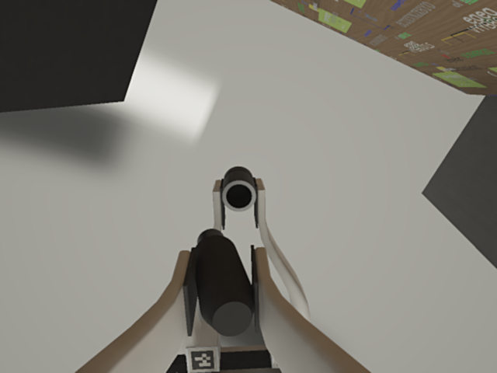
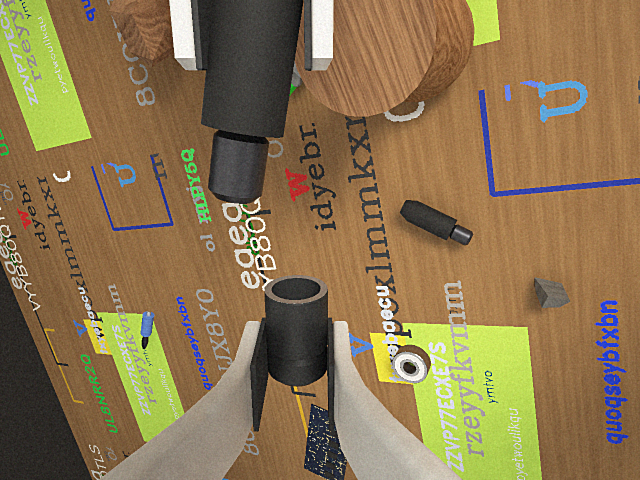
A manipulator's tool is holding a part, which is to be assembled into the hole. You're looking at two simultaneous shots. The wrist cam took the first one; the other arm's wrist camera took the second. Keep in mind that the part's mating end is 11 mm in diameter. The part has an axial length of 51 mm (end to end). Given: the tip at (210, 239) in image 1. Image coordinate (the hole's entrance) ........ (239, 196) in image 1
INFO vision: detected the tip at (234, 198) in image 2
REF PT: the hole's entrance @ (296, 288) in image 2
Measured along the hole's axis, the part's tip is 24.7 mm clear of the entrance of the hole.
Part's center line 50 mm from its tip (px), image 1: (231, 316)
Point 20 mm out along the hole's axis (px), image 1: (239, 214)
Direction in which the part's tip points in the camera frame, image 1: [-0.21, -0.27, 0.94]
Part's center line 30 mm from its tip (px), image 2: (253, 43)
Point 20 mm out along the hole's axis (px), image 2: (294, 208)
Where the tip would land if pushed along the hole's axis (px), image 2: (241, 305)
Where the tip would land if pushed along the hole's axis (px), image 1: (213, 214)

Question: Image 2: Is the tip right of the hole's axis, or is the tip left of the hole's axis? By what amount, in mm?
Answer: Left, 12.7 mm

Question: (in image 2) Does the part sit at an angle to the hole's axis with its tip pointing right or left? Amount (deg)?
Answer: Left, 10.3 degrees

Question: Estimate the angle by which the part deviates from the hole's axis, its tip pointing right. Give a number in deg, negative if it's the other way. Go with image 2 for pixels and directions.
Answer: -10.3

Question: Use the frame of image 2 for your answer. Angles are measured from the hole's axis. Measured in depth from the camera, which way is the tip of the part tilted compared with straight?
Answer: Toward the camera

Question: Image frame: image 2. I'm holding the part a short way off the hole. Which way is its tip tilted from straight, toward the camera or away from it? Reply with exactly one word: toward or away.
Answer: toward

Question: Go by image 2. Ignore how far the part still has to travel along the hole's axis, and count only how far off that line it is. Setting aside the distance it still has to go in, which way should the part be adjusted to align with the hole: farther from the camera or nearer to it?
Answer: Farther

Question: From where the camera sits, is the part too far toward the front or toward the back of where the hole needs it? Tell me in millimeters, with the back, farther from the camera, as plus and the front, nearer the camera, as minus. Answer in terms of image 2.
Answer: -6.8 mm

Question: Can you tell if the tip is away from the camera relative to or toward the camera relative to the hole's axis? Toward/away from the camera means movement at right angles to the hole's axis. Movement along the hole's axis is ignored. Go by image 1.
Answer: Away

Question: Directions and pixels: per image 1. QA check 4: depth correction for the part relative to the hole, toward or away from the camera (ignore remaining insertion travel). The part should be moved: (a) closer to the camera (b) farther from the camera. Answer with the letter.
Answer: a

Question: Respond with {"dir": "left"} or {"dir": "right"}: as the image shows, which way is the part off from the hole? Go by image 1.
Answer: {"dir": "left"}

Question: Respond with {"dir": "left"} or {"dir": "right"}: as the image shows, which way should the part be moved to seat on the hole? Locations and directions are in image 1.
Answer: {"dir": "right"}
